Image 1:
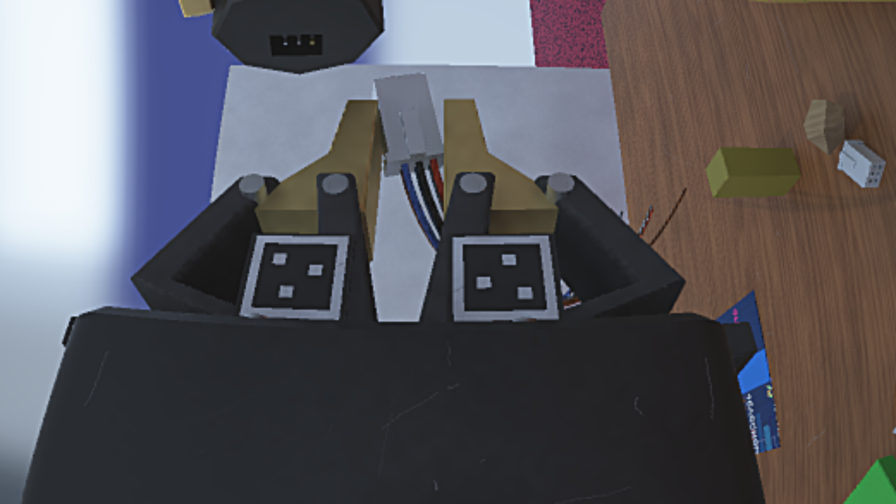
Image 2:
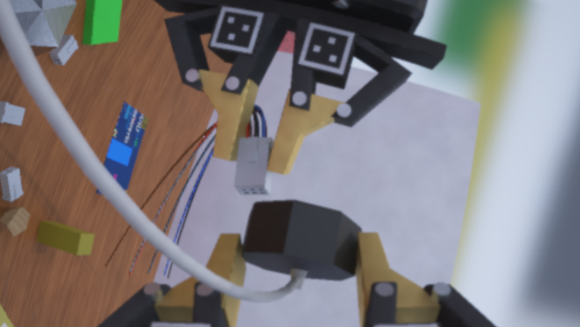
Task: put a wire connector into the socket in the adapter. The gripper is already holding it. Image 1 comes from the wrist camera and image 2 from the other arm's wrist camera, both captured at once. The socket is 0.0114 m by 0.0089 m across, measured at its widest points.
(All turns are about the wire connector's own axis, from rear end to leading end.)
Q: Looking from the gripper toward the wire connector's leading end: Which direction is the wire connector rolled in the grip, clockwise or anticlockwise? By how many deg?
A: 9° clockwise

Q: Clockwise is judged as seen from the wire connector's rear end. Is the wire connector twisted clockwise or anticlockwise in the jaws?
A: clockwise

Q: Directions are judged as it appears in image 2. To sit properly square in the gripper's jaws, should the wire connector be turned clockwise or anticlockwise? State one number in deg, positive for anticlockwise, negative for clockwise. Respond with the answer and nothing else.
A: -9

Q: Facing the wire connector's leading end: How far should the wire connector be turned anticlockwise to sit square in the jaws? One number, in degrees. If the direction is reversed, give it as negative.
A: -9
